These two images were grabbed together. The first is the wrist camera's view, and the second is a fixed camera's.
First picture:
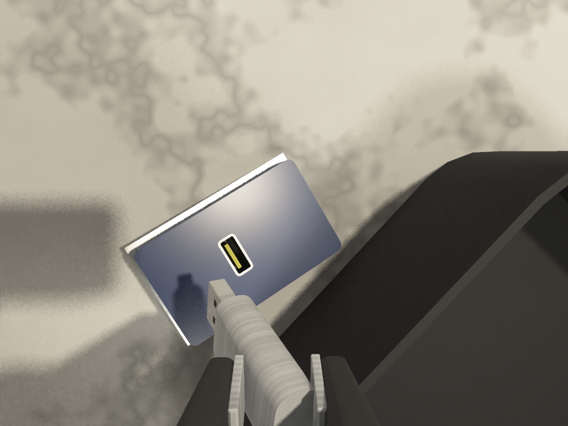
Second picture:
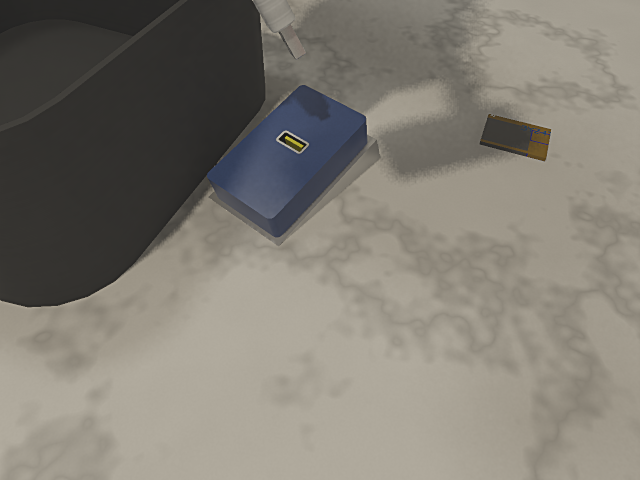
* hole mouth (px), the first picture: (235, 255)
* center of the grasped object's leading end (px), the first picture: (215, 298)
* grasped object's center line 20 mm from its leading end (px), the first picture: (244, 345)
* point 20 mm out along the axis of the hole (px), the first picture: (245, 261)
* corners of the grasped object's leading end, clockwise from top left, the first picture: (208, 280), (224, 278), (221, 314), (206, 317)
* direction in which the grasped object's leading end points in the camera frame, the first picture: [-0.45, -0.43, 0.78]
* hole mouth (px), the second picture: (292, 142)
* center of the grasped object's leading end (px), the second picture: (298, 53)
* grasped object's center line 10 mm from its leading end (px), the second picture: (284, 28)
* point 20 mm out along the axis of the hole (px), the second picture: (284, 108)
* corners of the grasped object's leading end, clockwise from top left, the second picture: (289, 53), (299, 46), (306, 53), (296, 60)
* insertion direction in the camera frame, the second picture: [0.12, 0.49, 0.87]
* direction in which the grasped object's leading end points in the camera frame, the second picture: [0.46, 0.68, 0.57]
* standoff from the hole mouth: 36.2 mm
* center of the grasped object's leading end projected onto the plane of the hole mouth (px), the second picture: (310, 120)
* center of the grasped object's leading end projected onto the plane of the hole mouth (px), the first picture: (203, 279)
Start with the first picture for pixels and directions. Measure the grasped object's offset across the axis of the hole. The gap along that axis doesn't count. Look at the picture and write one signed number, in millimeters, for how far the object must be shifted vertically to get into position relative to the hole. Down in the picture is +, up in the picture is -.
-8.0 mm
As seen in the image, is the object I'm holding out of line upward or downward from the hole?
downward
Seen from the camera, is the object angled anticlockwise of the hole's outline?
No
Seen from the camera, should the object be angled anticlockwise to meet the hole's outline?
Yes
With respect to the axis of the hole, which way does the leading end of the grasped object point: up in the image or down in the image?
up
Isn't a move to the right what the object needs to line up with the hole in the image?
Yes
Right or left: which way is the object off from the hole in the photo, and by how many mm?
Left, 11.1 mm
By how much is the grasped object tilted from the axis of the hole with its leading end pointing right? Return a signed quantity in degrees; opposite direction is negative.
-14
